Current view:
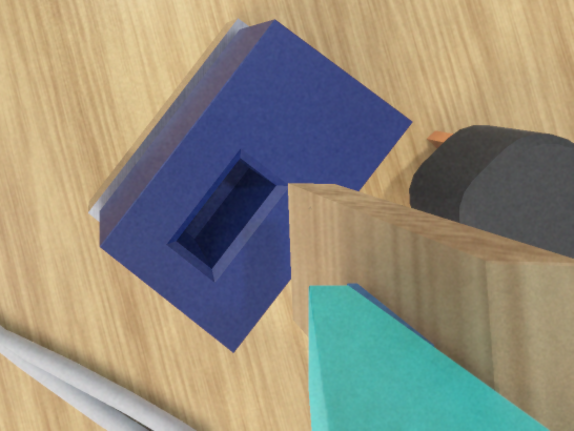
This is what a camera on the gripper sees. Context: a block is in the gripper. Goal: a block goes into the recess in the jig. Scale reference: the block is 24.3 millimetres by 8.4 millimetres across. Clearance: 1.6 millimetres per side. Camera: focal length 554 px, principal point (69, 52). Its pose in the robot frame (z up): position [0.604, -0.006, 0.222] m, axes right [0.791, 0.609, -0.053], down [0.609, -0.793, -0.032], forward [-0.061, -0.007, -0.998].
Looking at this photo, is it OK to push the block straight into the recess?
Not yet. Tilt the block's back end 5° down in the image, pivoting on its tip. Roll it 38° clockwise, as seen from its back end. Shift the block 0.62 cm left and 0.42 cm down in the image. Then guide it straight in.

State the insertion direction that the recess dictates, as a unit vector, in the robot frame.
[0.00, 0.00, -1.00]

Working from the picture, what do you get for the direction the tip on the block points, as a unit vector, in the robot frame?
[0.07, -0.05, -1.00]

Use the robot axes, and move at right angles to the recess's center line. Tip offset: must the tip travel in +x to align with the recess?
No

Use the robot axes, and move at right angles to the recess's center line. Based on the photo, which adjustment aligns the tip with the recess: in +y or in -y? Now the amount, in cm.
0.71 cm -y
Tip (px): (313, 250)
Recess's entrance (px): (227, 215)
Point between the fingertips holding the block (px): (393, 334)
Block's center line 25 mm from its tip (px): (378, 294)
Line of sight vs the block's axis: 22°
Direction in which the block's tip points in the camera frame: [0.08, 0.11, 0.99]
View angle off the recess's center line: 19°
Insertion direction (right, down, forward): [0.05, 0.03, 1.00]
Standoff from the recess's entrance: 4.09 cm
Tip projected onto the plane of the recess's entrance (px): (251, 199)
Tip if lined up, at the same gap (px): (279, 273)
